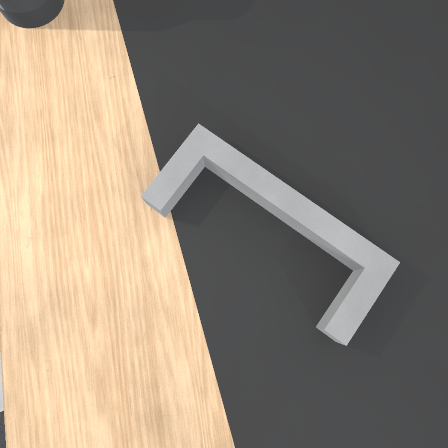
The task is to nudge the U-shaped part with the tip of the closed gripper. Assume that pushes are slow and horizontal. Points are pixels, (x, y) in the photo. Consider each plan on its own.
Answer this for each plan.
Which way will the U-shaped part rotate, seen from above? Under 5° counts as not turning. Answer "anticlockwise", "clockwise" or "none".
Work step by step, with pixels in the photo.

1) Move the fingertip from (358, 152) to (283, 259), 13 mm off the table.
Center of mass: (276, 218)
Looking along the push, its line passes 17 mm left of the center of mass.
Pushing on the left turns it clockwise.
Answer: clockwise

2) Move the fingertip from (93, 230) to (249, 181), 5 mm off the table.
Center of mass: (276, 218)
Looking along the push, its line passes 27 mm left of the center of mass.
Pushing on the left turns it clockwise.
Answer: clockwise
